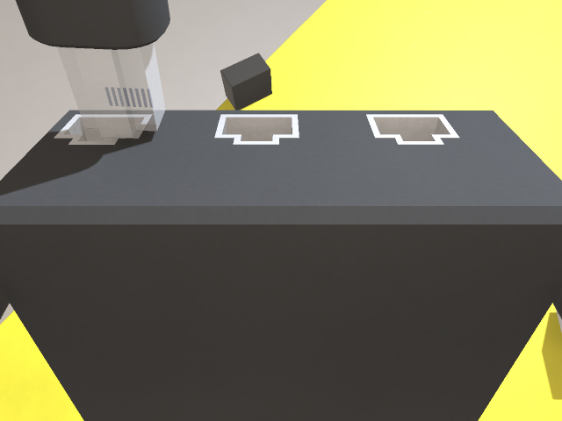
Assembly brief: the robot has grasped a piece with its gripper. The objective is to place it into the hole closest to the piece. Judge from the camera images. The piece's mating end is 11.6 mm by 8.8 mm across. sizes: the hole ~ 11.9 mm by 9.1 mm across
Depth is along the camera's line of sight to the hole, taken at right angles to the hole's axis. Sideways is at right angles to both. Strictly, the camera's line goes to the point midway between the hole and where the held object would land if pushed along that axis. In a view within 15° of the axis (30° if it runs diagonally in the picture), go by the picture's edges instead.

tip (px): (127, 119)
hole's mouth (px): (105, 125)
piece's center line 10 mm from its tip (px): (112, 62)
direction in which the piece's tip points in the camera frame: [-0.04, 0.71, 0.70]
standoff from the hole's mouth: 2 mm
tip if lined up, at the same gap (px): (102, 114)
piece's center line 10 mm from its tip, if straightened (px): (112, 59)
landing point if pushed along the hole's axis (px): (129, 130)
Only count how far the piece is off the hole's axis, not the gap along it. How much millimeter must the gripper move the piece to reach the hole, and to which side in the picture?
4 mm to the left
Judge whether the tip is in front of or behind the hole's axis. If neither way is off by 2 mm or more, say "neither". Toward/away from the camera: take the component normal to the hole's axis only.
in front
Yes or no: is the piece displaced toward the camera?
Yes
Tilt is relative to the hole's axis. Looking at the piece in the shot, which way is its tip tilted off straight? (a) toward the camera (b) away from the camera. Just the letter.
b
